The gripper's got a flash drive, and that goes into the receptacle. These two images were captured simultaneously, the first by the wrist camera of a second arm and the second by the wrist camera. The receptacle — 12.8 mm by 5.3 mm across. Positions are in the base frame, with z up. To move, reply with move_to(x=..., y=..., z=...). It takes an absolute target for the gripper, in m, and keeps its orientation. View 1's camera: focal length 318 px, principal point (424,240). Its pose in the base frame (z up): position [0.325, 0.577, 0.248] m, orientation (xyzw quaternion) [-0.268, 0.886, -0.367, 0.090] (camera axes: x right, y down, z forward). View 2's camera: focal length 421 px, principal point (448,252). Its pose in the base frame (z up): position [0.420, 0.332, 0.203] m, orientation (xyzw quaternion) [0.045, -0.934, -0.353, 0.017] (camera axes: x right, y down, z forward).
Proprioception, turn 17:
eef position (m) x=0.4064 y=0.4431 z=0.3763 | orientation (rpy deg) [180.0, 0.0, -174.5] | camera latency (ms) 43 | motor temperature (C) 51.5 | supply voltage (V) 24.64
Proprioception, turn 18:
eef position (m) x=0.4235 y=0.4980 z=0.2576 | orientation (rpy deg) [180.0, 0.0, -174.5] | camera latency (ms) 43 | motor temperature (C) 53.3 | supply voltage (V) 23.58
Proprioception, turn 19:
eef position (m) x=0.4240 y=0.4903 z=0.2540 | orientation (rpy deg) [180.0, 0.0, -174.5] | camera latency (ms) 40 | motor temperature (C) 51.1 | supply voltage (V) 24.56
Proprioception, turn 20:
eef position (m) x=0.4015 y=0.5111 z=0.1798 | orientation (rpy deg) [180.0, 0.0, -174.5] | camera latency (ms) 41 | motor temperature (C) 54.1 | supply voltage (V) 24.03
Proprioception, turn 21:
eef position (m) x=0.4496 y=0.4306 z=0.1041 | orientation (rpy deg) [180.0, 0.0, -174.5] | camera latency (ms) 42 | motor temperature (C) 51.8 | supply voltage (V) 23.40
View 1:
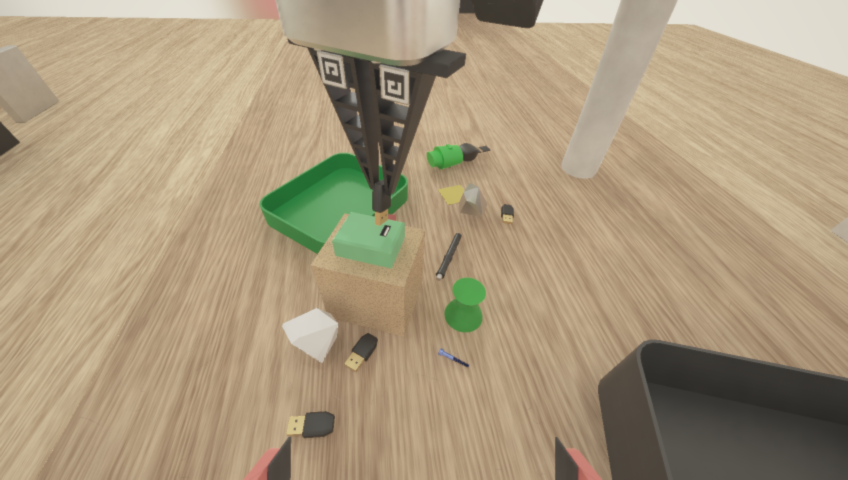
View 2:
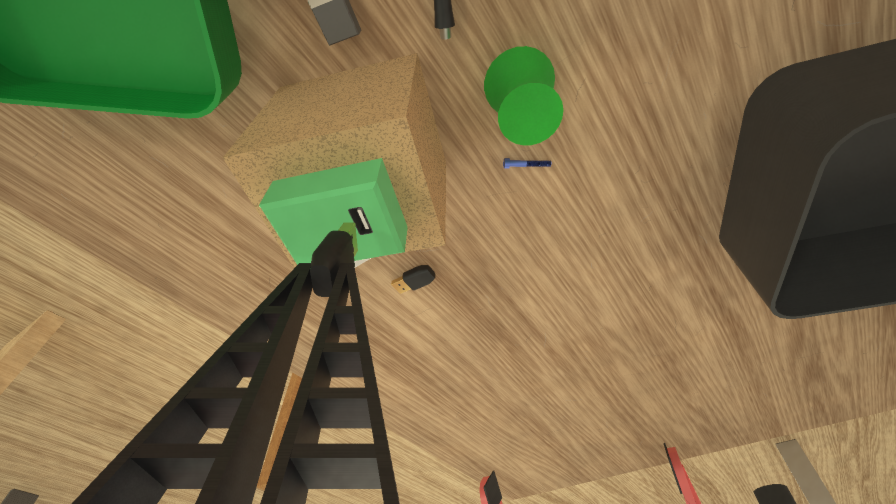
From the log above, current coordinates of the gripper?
x=0.4496 y=0.4306 z=0.1041

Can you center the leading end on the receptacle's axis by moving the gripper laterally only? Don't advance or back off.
move_to(x=0.4472, y=0.4295, z=0.1041)

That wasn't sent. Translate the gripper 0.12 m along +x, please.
move_to(x=0.5696, y=0.4306, z=0.1041)
